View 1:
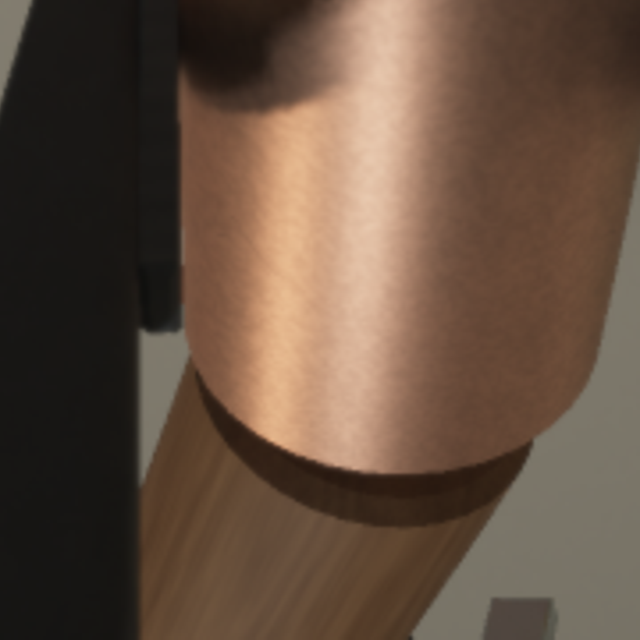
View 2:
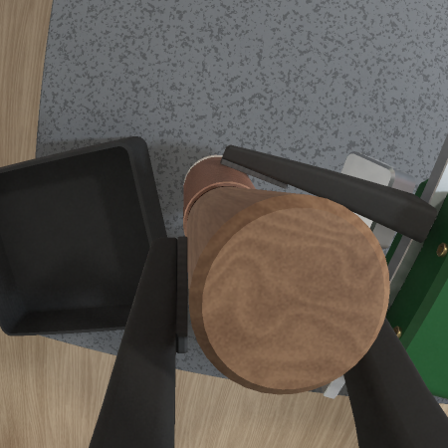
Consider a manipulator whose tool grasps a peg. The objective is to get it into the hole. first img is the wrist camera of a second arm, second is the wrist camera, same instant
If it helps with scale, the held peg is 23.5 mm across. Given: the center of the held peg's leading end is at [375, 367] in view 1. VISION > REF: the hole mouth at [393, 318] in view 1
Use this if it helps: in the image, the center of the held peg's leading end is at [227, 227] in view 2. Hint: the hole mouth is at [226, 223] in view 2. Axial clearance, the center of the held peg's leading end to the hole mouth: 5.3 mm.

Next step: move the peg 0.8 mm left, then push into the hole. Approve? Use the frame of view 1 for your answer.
No. That move goes the wrong way. Swing the peg's back end 13.6° right and 2.2° toward the camera, pivoting on its tip. Shift the peg 0.8 mm right. Then guide it straight in.
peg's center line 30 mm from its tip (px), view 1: [262, 588]
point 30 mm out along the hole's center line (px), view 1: [364, 583]
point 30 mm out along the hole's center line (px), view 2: [237, 265]
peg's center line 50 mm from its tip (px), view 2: [253, 255]
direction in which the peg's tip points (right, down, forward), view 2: [-0.02, -0.06, 1.00]
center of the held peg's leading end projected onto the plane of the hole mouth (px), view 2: [225, 221]
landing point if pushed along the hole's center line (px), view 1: [380, 312]
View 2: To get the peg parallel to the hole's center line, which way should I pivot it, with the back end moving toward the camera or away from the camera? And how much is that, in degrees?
away, 13.2°
